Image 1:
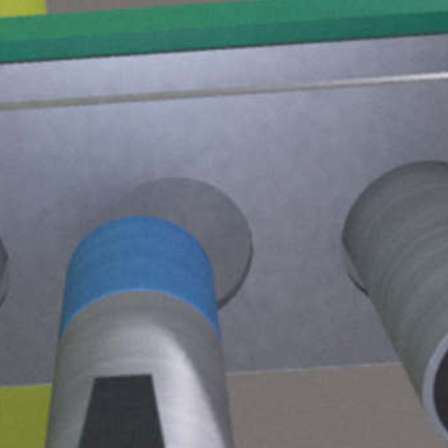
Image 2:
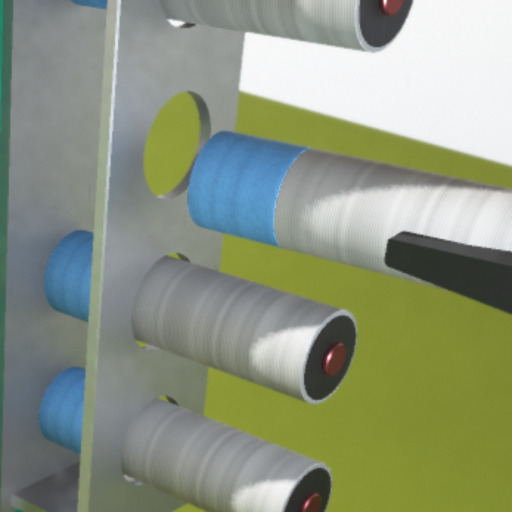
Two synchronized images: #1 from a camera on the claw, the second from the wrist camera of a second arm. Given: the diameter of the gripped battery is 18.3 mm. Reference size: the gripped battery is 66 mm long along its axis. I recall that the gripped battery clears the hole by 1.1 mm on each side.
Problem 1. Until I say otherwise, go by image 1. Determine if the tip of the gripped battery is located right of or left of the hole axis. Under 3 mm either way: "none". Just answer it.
left
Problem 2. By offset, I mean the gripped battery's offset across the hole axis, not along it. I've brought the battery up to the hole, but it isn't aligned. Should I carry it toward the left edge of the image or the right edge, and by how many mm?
The right edge, 4.6 mm
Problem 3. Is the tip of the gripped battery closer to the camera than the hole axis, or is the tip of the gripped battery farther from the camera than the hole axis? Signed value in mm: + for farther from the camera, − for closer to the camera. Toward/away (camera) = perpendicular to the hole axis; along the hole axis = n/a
0.0
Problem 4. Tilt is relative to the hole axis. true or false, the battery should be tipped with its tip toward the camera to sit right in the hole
false
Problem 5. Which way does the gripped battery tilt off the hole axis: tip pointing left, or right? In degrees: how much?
right, 1 degree
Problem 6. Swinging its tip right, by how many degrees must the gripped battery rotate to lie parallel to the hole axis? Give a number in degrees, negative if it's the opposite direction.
-1
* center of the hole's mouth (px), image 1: [174, 253]
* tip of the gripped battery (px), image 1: [139, 282]
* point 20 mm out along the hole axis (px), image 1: [180, 318]
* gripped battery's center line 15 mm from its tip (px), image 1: [139, 346]
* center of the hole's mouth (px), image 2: [177, 145]
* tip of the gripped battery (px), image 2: [212, 179]
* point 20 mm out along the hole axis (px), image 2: [264, 166]
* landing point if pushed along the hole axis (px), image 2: [175, 169]
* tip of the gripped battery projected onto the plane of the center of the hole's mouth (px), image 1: [139, 255]
